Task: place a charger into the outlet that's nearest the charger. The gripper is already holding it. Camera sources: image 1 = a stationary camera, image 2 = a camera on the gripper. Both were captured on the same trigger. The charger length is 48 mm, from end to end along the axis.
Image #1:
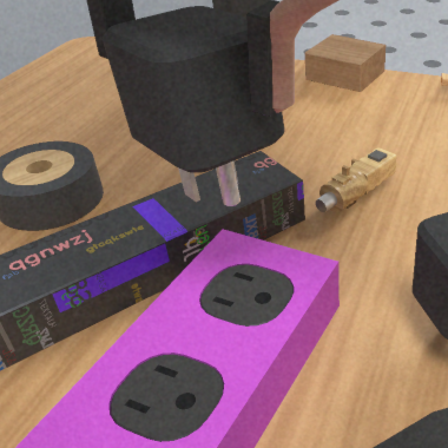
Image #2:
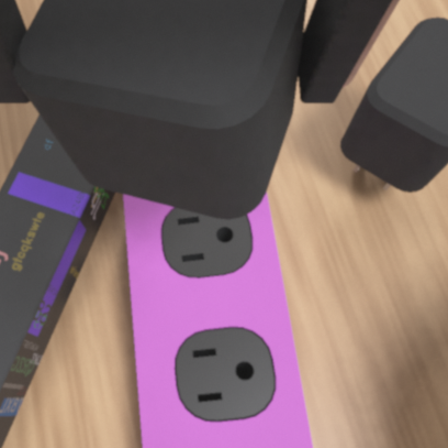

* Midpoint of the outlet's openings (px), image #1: (247, 293)
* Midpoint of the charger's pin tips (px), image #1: (221, 195)
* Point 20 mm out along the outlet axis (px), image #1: (240, 246)
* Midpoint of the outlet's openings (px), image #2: (206, 236)
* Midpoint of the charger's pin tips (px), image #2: (196, 183)
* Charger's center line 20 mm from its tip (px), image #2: (183, 132)
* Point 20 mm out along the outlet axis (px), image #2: (206, 210)
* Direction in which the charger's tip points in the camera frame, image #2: [0.18, 0.31, 0.93]
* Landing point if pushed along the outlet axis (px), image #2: (198, 242)
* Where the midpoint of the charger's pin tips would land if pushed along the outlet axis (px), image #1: (237, 294)

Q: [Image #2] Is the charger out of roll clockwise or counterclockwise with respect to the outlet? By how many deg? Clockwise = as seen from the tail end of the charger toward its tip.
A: 26° clockwise

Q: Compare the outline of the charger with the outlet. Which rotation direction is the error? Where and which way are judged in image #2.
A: Clockwise

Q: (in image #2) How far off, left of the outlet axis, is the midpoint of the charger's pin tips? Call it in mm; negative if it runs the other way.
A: 3

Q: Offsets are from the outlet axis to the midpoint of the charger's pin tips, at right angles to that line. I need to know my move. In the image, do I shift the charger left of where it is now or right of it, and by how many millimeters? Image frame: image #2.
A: Right of it, 3 mm

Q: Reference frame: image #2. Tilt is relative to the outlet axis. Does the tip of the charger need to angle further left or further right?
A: Further left

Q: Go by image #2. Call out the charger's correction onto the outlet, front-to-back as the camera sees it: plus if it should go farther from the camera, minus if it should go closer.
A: +2 mm

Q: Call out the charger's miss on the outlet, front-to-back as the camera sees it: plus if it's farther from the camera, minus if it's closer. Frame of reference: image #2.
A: -2 mm

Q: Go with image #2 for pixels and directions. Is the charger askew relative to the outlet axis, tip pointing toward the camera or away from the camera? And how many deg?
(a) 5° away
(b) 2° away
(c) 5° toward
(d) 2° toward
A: d

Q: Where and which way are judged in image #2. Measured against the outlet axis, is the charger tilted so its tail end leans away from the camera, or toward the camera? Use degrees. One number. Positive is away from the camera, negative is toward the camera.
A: 2

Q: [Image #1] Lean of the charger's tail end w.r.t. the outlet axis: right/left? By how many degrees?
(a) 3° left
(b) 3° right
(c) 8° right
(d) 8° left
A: a
